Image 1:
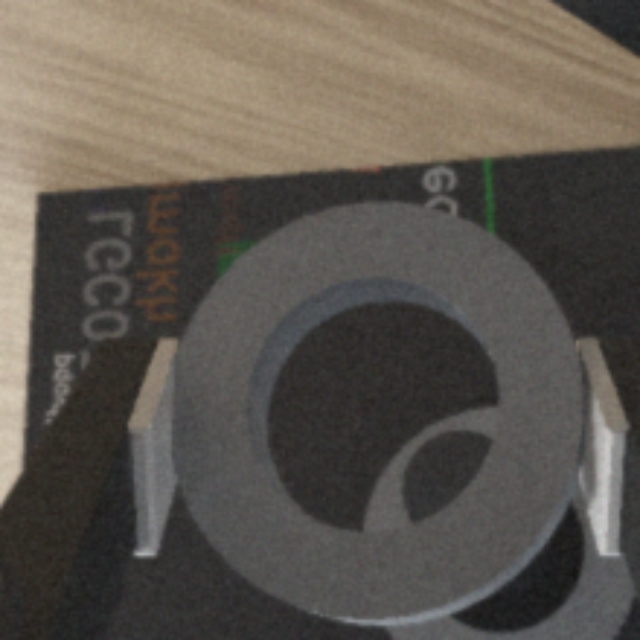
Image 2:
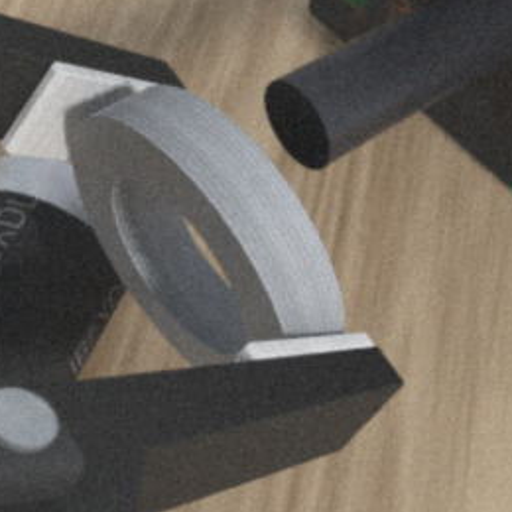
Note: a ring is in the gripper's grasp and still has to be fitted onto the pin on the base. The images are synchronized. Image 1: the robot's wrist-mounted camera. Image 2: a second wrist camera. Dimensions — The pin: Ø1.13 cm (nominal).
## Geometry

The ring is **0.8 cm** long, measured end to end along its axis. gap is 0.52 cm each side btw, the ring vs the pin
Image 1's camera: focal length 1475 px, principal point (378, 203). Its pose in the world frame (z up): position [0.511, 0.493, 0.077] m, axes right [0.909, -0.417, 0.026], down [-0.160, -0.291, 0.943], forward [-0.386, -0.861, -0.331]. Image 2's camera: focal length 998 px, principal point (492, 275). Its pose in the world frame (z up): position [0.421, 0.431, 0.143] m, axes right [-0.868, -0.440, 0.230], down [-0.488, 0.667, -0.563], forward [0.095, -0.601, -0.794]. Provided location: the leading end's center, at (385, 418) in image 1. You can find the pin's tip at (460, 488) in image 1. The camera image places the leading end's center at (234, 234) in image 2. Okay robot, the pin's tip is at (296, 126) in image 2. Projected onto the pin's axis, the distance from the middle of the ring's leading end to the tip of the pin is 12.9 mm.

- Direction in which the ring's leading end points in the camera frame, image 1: [0.17, 0.32, 0.93]

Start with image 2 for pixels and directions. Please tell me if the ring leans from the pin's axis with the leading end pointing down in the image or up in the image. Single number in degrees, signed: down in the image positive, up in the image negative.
-0.8
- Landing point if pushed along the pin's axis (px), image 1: (405, 443)
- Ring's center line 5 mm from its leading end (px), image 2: (196, 257)
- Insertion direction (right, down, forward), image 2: [0.66, -0.51, 0.55]

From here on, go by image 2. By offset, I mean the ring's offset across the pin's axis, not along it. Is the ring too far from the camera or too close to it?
Too far from the camera, by 1 mm.

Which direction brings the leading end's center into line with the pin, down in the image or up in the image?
Up

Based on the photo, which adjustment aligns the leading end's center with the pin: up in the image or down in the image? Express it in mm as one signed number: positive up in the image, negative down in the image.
7
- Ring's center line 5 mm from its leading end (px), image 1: (376, 407)
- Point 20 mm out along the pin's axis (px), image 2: (147, 208)
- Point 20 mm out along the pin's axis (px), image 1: (436, 454)
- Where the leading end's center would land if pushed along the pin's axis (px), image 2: (323, 180)
